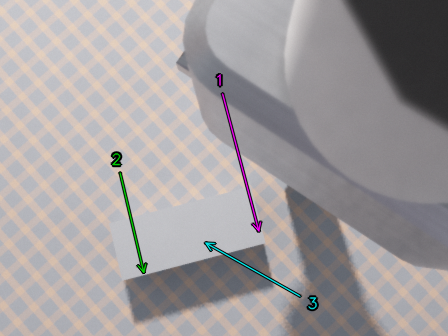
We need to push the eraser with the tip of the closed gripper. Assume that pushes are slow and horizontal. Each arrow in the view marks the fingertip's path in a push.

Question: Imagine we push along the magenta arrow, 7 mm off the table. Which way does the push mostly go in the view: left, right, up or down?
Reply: down

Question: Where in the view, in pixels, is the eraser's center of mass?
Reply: [188, 233]

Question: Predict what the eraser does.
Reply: It slides, and turns clockwise by about 30° (seen from above).
